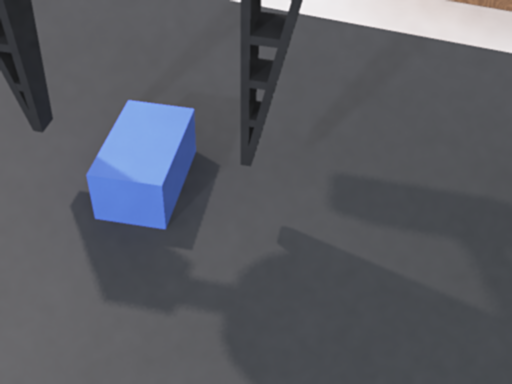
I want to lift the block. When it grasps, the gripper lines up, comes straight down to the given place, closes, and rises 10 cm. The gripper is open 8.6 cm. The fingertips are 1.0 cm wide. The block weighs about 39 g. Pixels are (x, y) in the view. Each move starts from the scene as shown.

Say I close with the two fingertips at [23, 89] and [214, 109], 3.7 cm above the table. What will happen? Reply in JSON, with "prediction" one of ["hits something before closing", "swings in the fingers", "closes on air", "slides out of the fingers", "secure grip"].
{"prediction": "closes on air"}

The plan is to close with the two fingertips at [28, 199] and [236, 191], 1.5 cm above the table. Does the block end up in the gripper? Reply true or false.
true

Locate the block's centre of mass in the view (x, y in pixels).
[146, 161]

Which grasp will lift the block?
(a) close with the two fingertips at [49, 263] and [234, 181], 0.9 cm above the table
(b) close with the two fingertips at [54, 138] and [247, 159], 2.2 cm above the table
(b)

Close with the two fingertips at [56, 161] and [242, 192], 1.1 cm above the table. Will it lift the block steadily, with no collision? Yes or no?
Yes

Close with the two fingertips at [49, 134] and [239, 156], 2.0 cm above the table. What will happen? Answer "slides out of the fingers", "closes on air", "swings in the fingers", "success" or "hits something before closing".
success

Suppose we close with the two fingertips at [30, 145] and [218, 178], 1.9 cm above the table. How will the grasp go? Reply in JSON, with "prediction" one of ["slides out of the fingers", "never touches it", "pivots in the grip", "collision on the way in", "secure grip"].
{"prediction": "secure grip"}

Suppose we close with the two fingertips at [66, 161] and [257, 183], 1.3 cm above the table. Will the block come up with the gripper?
Yes.
